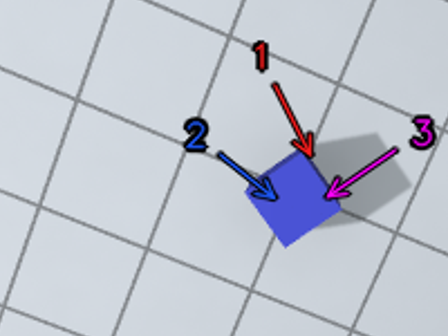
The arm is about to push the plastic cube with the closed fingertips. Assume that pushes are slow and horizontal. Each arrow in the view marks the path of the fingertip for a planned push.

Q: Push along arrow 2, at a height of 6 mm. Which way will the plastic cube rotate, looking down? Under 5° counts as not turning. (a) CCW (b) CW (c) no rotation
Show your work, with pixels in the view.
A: The push goes from (220, 154) to (273, 197).
In the view, it goes mostly right.
The center of mass is at (293, 195).
The push's line passes below the center of mass.
Pushing right, below the center of mass, turns it counterclockwise.
Answer: a
